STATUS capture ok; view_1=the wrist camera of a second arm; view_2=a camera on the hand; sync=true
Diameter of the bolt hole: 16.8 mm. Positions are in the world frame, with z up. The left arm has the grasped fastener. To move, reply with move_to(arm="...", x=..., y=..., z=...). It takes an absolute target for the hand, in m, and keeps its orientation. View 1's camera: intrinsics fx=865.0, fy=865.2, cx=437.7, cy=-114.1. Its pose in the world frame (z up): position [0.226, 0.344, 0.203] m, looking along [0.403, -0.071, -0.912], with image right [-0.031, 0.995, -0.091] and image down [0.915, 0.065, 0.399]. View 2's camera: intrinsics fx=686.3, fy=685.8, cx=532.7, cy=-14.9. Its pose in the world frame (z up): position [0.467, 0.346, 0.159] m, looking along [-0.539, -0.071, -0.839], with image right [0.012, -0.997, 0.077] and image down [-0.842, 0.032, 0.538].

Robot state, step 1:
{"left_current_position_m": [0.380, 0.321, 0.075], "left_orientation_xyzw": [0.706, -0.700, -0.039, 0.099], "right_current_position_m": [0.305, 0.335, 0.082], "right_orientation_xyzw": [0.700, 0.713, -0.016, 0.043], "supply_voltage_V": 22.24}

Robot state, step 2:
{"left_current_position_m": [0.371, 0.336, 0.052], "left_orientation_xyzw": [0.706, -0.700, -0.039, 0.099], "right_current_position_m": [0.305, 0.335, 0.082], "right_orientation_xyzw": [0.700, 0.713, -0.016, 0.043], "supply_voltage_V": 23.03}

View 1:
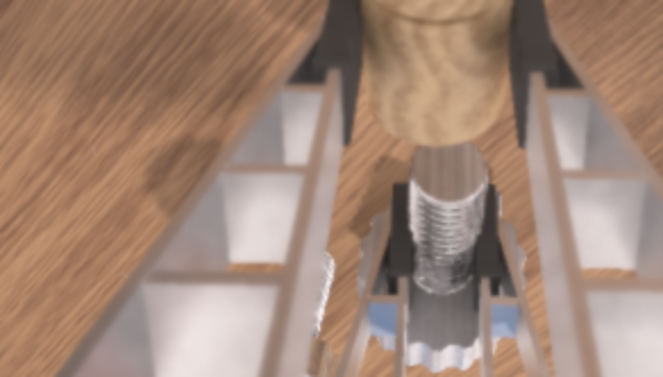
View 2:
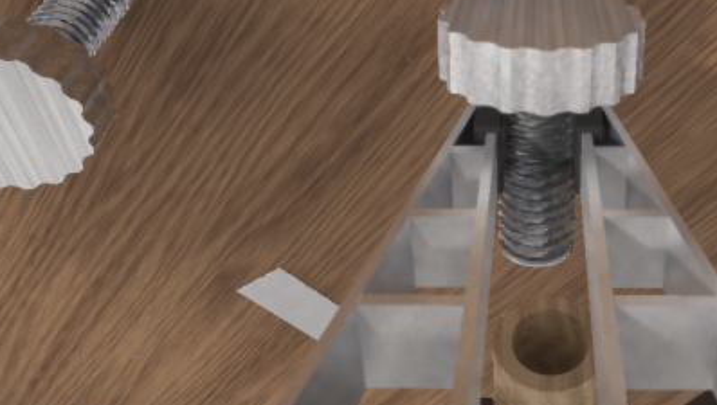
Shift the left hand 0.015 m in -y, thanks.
move_to(arm="left", x=0.371, y=0.321, z=0.052)
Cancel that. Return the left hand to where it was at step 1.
move_to(arm="left", x=0.380, y=0.321, z=0.075)
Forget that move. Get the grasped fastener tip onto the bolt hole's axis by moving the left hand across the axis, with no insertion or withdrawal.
move_to(arm="left", x=0.371, y=0.333, z=0.054)
